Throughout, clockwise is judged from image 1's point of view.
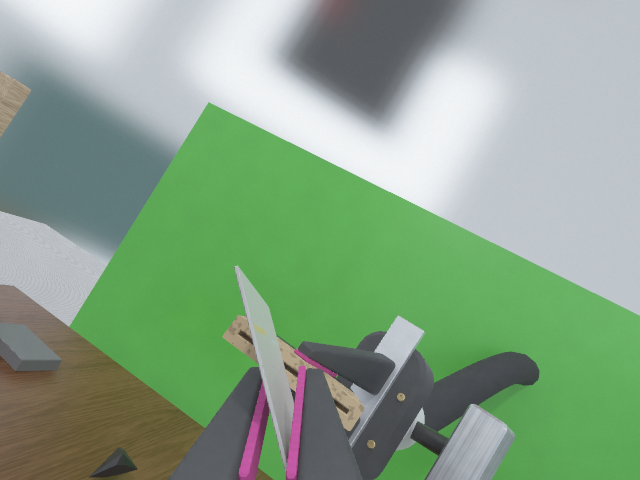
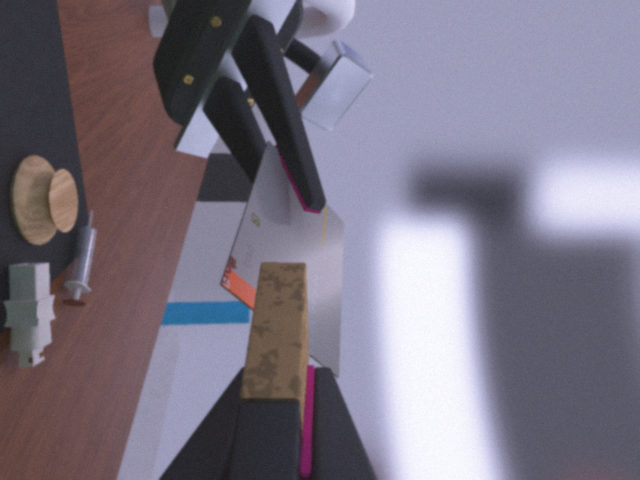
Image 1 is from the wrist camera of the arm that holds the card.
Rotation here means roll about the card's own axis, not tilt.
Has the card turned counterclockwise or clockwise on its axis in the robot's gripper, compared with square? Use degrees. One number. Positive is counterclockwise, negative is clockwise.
17.8
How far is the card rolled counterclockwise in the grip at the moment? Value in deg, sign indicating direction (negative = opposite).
17.8
